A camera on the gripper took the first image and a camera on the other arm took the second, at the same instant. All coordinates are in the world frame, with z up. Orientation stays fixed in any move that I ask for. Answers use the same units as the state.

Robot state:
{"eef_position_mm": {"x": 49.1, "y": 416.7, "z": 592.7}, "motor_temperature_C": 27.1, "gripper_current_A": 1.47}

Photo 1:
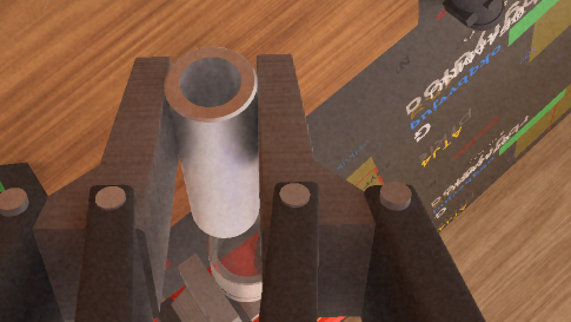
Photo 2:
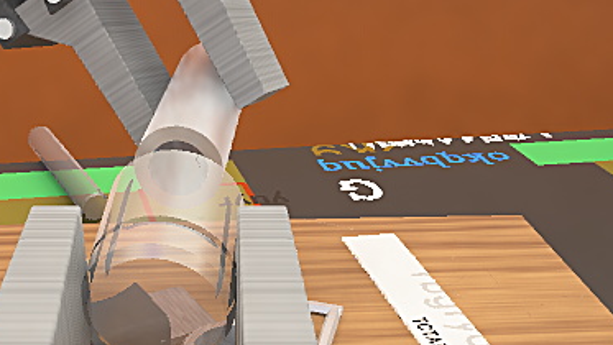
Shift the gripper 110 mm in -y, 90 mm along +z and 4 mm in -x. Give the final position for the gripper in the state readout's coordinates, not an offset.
{"x": 45.1, "y": 306.7, "z": 682.7}
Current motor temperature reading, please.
27.1 C
